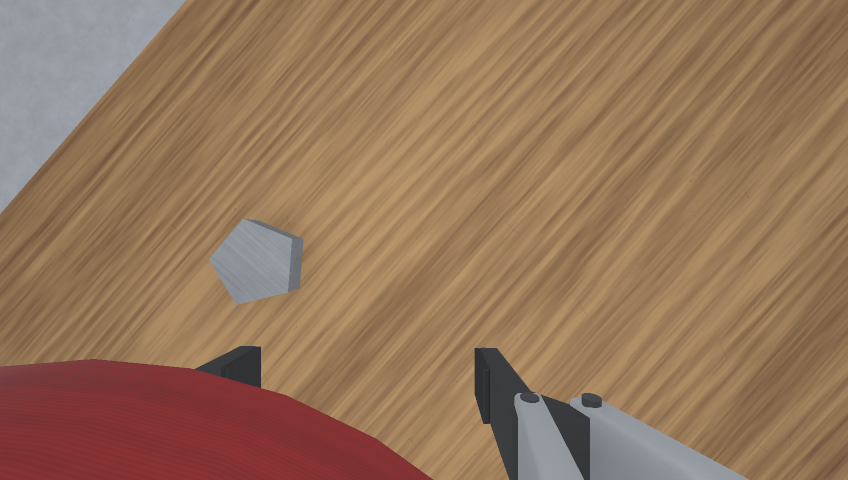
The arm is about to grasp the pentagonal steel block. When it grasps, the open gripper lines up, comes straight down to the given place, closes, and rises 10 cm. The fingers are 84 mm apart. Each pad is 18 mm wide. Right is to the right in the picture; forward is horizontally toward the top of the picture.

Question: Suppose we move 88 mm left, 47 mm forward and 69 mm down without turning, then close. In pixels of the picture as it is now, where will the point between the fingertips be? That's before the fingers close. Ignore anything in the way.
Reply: [245, 246]

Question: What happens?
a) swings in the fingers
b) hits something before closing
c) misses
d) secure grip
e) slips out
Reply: d

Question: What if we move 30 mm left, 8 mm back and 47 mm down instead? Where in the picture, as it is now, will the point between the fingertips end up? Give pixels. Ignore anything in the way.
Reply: [328, 350]

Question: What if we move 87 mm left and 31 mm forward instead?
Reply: [149, 289]

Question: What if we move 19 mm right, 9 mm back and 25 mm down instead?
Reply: [417, 369]

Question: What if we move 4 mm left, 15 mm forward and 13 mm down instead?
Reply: [362, 323]
